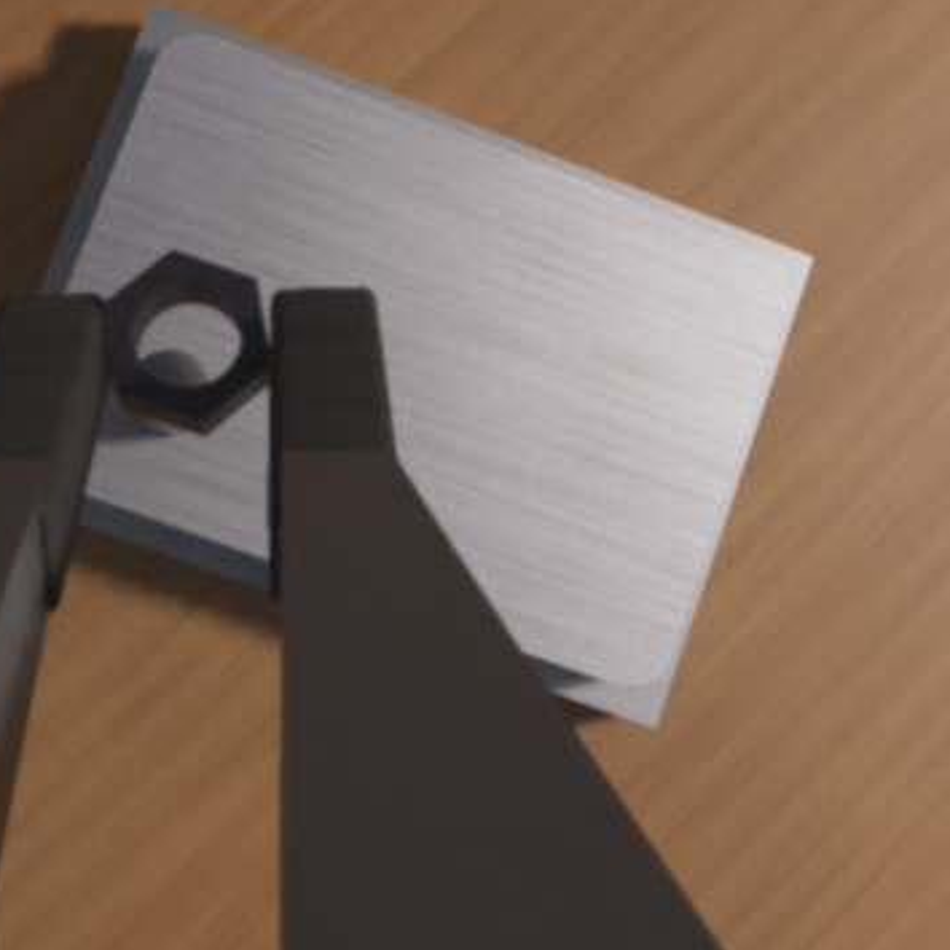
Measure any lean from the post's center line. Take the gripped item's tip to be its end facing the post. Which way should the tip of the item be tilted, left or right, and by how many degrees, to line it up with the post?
Left, 4 degrees

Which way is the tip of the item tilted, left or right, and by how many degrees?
Right, 4 degrees

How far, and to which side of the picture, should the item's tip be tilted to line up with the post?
4° to the left

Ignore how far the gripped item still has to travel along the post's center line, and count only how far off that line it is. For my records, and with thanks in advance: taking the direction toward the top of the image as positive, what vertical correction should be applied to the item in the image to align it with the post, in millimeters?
-2.6 mm

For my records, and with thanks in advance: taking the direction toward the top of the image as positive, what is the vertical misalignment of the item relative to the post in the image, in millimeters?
+2.6 mm

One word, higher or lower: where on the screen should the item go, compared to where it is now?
lower

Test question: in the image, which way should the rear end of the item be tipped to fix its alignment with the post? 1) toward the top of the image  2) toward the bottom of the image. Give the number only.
2

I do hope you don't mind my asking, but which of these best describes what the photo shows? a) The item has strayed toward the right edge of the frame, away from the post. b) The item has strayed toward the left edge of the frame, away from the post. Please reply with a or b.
a

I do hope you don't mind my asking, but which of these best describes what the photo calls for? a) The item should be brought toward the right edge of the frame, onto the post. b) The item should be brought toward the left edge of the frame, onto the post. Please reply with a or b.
b

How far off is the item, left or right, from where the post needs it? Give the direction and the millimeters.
1.8 mm right
